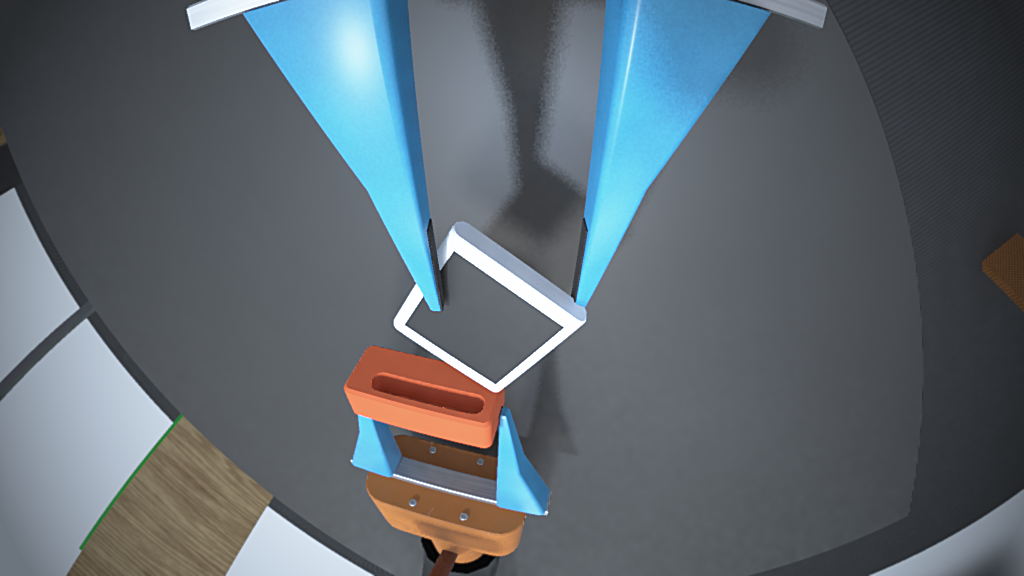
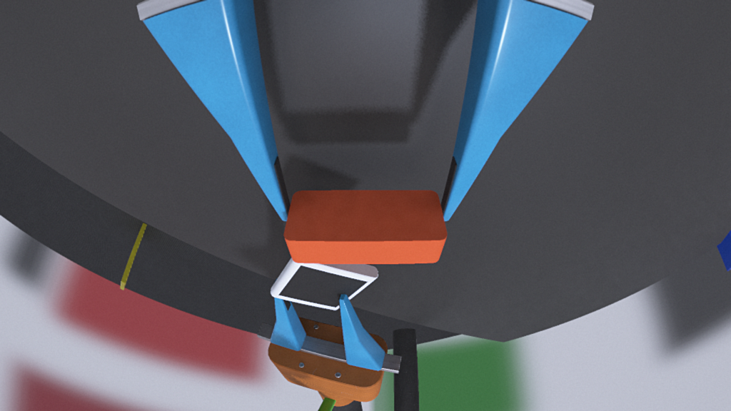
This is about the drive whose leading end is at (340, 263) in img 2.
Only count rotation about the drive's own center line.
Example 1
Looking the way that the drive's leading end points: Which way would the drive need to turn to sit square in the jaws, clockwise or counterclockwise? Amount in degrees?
counterclockwise, 19 degrees

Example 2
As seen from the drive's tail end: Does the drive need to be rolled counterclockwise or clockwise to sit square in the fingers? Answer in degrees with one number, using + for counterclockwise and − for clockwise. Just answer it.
+19

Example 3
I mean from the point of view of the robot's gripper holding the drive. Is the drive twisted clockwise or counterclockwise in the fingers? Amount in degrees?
clockwise, 19 degrees
